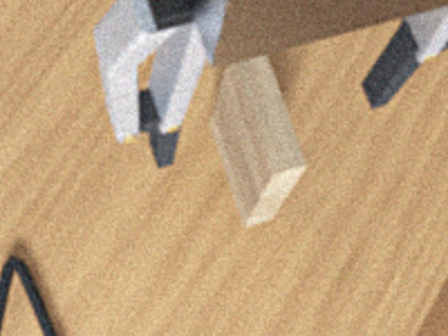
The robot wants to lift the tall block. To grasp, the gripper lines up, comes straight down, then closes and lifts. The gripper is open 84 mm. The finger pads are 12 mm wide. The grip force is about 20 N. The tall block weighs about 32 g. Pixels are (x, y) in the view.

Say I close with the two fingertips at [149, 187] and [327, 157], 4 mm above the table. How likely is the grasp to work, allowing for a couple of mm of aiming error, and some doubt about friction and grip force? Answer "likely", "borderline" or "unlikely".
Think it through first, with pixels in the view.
Way in: clear.
The fingers overlap it by 73 mm from their tips.
Width at the pads: 14 mm
Once gripped, the pads press on it head-on.
Weight: about 32 g
Center of mass: [252, 142], 2 mm horizontally from the middle of where it's gripped
The pads can hold that.
Answer: likely
